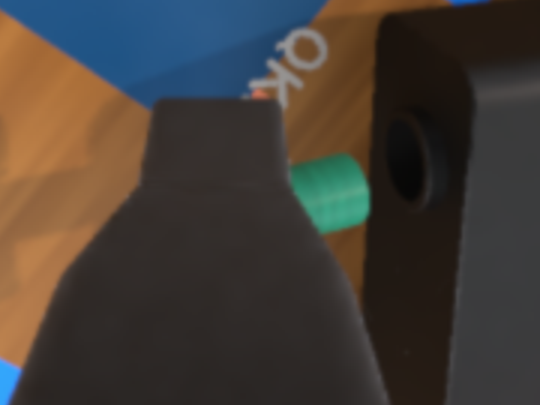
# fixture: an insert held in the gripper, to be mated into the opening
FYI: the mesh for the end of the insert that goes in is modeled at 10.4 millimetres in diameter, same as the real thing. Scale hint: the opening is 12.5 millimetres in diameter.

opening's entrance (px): (403, 160)
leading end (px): (348, 188)
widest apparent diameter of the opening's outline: 84 px
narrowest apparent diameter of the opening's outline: 36 px
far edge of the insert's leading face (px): (331, 191)
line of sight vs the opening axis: 65°
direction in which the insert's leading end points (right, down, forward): [0.89, -0.17, 0.42]
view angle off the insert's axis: 61°
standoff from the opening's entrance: 10.7 mm
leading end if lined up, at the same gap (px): (337, 171)
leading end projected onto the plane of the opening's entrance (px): (416, 177)

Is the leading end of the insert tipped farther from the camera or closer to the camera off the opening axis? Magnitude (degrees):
farther, 7°

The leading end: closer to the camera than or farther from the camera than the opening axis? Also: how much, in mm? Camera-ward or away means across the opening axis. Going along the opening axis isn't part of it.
closer, 3.1 mm

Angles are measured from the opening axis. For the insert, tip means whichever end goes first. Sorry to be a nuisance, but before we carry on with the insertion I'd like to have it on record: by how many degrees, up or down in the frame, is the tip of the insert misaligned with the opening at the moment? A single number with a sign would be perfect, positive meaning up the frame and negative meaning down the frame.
+4°
